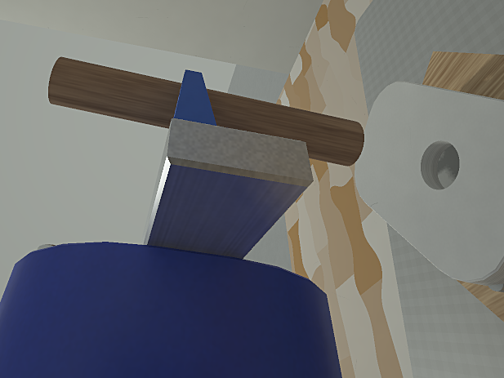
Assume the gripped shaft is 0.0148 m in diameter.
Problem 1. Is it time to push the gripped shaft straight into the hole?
Not yet. Shift the gripped shaft 2 mm toward the bottom of the picture and 3 mm nearer to the camera. Then guide it straight in.
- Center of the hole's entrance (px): (438, 164)
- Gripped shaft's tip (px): (350, 143)
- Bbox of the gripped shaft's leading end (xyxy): [337, 121, 364, 166]
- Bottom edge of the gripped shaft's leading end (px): (345, 166)
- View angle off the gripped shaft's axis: 60 degrees
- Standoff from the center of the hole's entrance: 28 mm
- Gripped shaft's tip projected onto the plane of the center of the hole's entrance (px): (433, 158)
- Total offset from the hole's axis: 3 mm
